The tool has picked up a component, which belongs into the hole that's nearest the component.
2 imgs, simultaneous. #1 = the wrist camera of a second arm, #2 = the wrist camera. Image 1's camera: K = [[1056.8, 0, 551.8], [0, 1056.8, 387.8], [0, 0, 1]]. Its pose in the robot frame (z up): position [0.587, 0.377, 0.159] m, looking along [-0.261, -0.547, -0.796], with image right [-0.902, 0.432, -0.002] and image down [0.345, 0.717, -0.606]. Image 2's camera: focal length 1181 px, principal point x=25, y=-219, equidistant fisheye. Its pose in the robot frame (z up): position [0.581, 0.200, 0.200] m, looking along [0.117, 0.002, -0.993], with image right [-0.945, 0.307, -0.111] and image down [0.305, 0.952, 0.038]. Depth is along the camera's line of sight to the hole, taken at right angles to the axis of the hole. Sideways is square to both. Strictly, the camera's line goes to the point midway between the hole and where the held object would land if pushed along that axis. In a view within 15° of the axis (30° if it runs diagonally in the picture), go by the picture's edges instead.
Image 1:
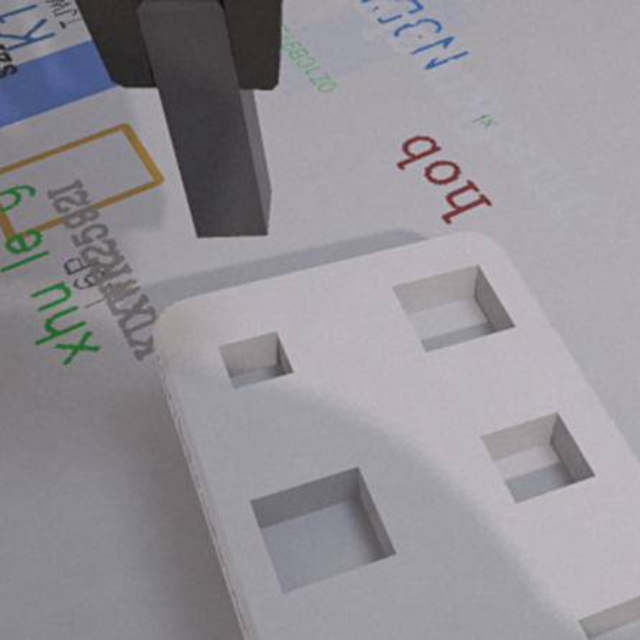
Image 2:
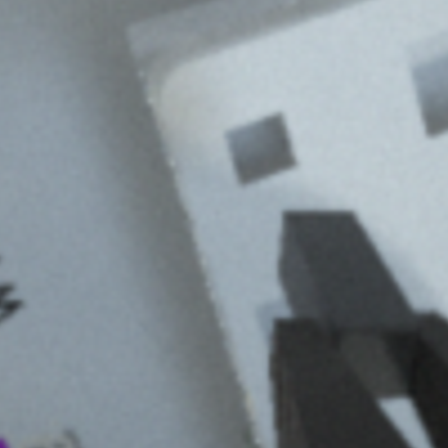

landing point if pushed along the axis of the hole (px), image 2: x=267, y=164
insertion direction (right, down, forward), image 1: [-0.10, 0.64, 0.76]

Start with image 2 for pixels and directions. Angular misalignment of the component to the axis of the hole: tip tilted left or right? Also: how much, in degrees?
right, 2.1°

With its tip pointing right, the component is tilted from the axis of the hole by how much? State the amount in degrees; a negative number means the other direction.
+2.1
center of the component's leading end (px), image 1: x=235, y=216
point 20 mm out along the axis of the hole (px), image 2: x=288, y=194
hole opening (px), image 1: x=255, y=359
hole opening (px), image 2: x=261, y=149

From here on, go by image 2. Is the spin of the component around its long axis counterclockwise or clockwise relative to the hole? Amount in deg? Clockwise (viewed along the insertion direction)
clockwise, 19.3°

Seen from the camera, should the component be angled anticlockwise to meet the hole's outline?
Yes
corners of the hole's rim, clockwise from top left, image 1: x=217, y=346, x=276, y=331, x=294, y=372, x=233, y=389
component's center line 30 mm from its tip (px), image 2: x=367, y=350
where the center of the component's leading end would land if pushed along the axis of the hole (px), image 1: x=262, y=371
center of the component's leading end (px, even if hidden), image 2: x=314, y=241

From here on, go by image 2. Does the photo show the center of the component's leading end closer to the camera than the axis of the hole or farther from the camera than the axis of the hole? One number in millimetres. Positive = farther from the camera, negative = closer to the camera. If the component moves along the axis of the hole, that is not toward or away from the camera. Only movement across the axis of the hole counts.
+2.6

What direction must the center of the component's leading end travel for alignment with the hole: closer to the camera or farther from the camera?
closer
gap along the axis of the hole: 31.3 mm

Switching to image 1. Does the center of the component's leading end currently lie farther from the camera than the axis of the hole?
no

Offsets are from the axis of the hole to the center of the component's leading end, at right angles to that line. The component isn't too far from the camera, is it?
No, it isn't.

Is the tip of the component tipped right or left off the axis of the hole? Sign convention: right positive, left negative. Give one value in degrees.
+2.2

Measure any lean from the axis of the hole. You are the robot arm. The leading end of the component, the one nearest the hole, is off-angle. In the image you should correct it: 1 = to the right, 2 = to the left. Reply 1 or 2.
2

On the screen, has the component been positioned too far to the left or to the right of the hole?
It has been positioned too far to the right.
